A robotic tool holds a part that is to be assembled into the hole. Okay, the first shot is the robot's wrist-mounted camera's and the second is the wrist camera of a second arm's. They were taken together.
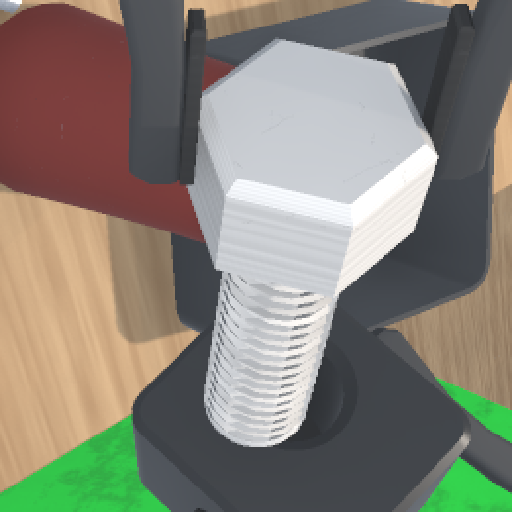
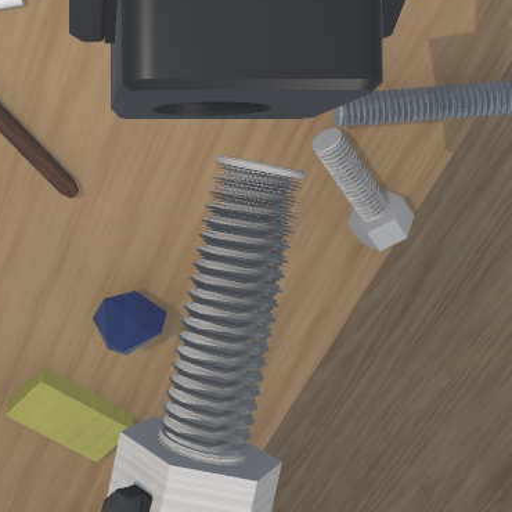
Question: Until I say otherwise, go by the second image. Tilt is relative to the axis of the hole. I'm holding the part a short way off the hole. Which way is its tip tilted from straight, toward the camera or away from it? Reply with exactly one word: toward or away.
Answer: toward
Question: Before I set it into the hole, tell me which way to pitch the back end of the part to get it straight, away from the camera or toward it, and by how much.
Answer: Toward the camera by 4°
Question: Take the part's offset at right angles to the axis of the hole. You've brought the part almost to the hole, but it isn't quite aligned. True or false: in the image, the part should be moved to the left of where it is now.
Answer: True
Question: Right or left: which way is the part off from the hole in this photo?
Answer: It's off to the right.
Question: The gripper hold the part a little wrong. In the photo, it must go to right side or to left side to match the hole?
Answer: Left side
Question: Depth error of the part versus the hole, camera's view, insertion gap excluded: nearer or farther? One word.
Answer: farther
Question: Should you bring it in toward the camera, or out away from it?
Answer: In toward the camera
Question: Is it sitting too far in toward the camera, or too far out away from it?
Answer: Too far out away from it
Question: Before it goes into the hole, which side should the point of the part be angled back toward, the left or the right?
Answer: It should be angled back toward the left.
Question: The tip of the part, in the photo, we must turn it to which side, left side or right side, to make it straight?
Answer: left
